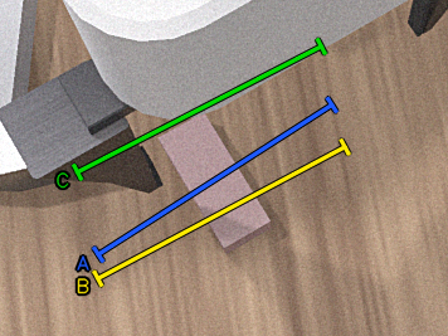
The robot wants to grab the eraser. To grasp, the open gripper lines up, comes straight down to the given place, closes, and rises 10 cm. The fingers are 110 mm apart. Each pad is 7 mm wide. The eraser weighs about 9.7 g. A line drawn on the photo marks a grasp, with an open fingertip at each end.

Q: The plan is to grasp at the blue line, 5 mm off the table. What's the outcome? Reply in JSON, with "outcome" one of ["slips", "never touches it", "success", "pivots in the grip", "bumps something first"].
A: {"outcome": "success"}
